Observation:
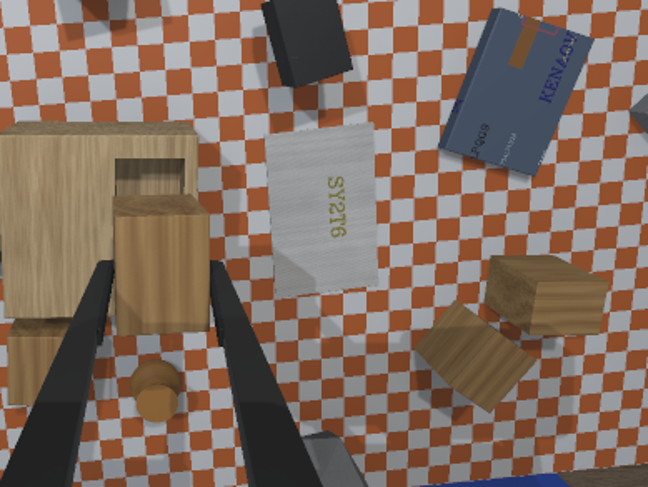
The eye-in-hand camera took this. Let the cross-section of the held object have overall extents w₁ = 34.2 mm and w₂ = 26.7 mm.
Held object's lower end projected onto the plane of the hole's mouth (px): [148, 212]
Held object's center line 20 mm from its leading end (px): [158, 261]
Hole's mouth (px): [149, 201]

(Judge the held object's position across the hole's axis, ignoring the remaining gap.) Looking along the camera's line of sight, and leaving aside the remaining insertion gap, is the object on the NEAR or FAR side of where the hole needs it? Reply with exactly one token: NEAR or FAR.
FAR

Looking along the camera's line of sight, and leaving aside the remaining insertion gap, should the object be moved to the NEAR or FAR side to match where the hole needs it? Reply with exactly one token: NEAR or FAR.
NEAR
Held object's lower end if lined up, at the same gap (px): [153, 230]

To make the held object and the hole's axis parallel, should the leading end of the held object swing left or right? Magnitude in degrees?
3.7° right
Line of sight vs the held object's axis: 16.5°
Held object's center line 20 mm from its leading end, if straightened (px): [154, 267]
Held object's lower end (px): [152, 243]
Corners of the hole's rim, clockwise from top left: [114, 158], [185, 158], [183, 242], [115, 243]

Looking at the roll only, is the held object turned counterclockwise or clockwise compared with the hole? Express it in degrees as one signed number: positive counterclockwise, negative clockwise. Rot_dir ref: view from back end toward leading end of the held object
+0.6
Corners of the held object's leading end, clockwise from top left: [112, 195], [190, 193], [190, 290], [114, 294]
